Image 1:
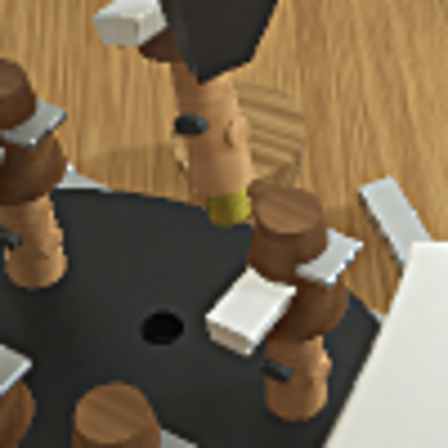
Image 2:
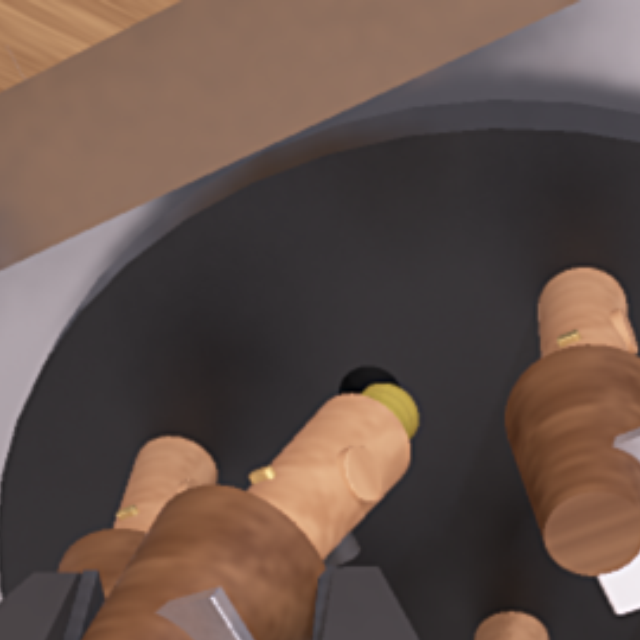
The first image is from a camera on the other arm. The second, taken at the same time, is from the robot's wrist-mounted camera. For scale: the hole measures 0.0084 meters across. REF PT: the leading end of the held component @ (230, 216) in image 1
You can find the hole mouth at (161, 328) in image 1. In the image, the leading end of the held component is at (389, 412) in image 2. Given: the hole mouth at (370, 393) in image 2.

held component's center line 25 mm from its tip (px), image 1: (204, 91)
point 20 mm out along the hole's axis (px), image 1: (152, 259)
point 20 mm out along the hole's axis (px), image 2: (355, 475)
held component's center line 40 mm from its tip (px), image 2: (212, 603)
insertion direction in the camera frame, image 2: [0.03, -0.63, 0.77]
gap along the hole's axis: 28.0 mm
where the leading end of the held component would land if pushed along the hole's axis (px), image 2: (407, 299)
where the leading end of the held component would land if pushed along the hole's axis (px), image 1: (237, 315)

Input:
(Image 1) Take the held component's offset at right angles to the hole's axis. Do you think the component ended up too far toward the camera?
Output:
No

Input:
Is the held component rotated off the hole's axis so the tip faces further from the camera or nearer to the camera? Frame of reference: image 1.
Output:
nearer

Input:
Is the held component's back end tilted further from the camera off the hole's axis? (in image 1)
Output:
yes

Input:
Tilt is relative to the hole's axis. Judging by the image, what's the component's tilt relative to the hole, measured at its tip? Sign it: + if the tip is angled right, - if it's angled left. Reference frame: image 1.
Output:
6°
